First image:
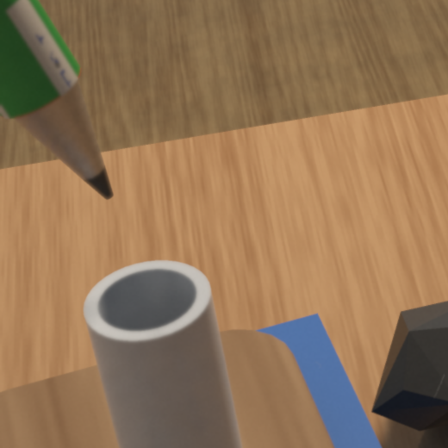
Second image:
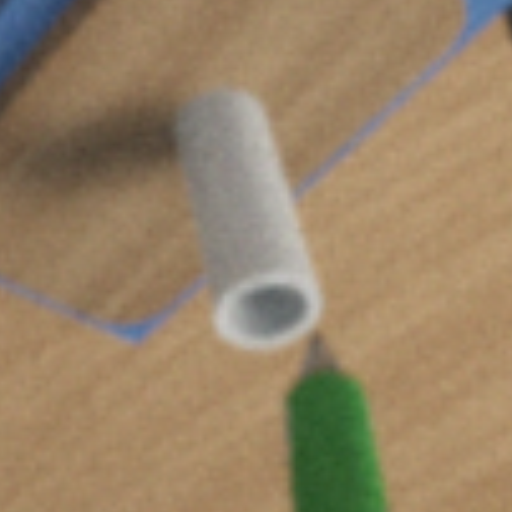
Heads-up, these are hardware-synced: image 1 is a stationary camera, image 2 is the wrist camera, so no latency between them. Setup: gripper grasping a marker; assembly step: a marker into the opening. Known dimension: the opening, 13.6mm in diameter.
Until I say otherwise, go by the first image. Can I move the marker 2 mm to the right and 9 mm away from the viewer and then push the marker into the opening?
No. That move goes the wrong way. Swing the marker's rear end 17.6° to the right and 5.8° toward the viewer, pivoting on its leading end. Shift the marker 2 mm to the right and 9 mm toward the viewer. Then guide it straight in.
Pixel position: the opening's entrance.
(147,299)
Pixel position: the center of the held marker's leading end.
(109,196)
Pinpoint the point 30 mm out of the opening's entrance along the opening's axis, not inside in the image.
(104,114)
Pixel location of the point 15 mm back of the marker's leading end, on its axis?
(52,110)
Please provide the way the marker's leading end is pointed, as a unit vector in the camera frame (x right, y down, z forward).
[0.38, 0.74, 0.55]
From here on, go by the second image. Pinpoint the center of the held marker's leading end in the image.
(315,334)
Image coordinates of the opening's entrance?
(268,312)
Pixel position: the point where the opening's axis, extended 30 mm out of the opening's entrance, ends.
(306,461)
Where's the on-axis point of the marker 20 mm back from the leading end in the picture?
(326,412)
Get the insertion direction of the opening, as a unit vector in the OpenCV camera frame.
[-0.16, -0.74, 0.66]
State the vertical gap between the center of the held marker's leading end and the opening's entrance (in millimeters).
12
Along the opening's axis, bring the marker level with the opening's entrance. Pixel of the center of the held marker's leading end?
(299,277)
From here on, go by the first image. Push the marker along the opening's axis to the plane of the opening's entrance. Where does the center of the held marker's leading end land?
(126,266)
